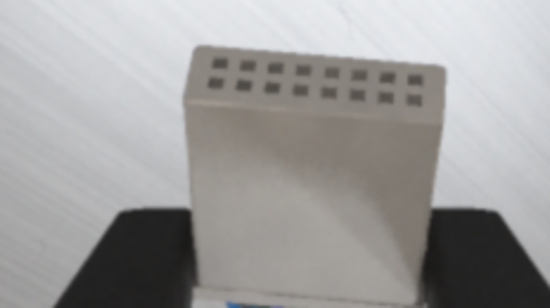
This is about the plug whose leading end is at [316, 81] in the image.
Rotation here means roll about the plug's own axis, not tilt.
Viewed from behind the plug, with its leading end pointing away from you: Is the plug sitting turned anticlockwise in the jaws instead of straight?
yes
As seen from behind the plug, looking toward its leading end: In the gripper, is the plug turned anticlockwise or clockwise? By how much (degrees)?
6 deg anticlockwise
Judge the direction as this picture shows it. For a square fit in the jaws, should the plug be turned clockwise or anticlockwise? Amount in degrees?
6 deg anticlockwise
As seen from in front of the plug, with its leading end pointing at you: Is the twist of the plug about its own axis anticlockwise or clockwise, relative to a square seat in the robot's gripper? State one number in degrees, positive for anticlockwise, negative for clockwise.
-6
